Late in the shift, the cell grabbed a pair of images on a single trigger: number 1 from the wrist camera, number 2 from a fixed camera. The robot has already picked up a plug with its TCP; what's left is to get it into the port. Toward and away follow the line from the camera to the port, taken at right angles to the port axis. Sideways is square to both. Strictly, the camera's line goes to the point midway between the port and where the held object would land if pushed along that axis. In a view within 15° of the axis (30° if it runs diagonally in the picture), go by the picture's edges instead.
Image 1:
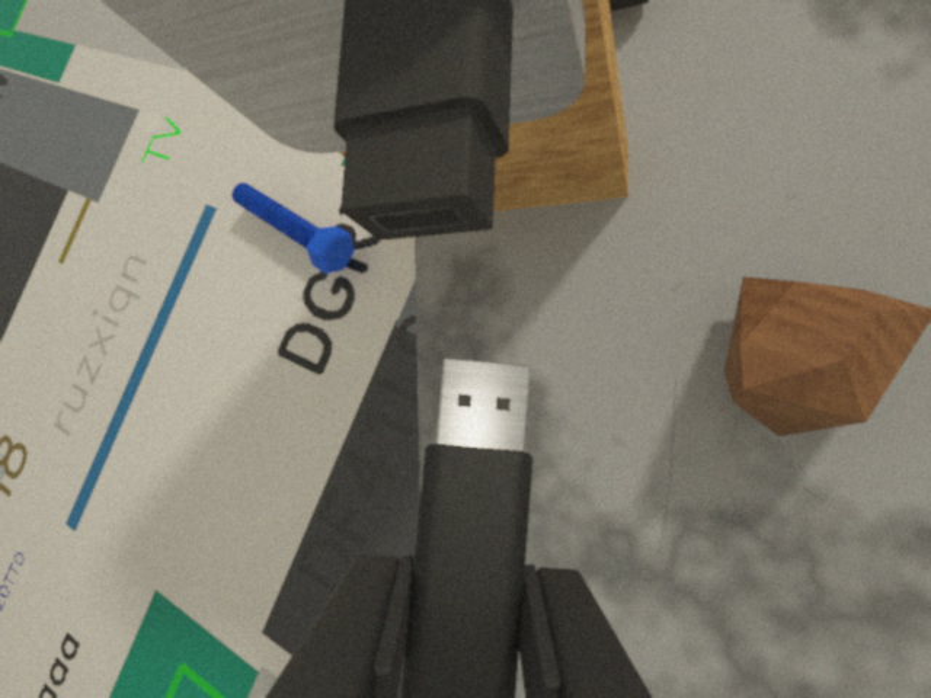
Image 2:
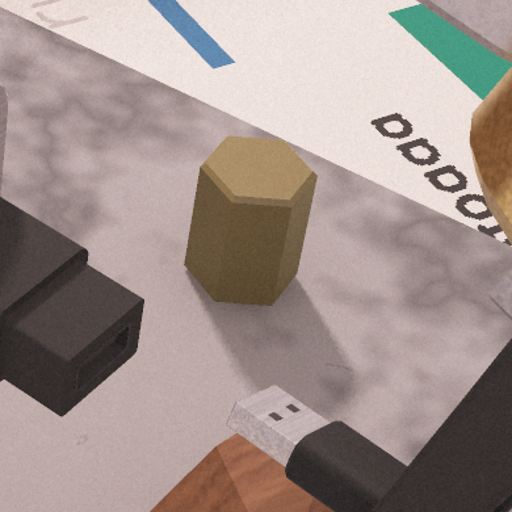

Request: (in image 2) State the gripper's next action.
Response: Tilt the plug's rear end 3 deg up in the image, pivoting on its leading end. Roll it 20 deg counterclockwise, as seen from its rear end. Move the plug 6.2 mm down in the image and 9.2 mm closer to the camera. Then push it straight in.

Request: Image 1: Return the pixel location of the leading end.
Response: (486, 363)

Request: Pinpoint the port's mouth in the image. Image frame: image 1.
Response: (418, 219)

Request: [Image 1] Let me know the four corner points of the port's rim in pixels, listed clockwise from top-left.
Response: (372, 217), (451, 208), (464, 222), (388, 230)

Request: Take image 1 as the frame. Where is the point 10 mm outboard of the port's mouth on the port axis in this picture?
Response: (414, 284)

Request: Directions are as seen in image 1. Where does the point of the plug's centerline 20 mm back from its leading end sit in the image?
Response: (474, 507)

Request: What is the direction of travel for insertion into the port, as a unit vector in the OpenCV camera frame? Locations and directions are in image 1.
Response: [0.04, -0.99, 0.16]

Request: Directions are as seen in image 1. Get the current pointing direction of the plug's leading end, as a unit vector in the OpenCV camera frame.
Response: [0.09, -0.99, 0.13]

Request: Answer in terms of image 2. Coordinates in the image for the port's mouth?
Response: (102, 357)

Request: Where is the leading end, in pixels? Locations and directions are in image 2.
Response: (250, 404)

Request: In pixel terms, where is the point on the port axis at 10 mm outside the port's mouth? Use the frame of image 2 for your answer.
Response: (153, 389)

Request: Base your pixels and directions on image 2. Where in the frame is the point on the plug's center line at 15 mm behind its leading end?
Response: (327, 458)

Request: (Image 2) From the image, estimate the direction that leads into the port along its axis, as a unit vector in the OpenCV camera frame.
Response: [-0.76, -0.43, 0.49]

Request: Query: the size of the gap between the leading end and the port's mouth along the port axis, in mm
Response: 21.4

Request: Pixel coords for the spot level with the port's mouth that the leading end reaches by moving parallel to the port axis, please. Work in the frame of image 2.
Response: (141, 336)

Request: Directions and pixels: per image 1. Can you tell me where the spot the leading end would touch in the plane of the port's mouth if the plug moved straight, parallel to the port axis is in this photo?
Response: (491, 220)

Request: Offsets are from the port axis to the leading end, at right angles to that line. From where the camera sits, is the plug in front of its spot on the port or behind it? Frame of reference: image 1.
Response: in front

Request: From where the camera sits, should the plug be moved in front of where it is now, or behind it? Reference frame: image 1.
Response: behind
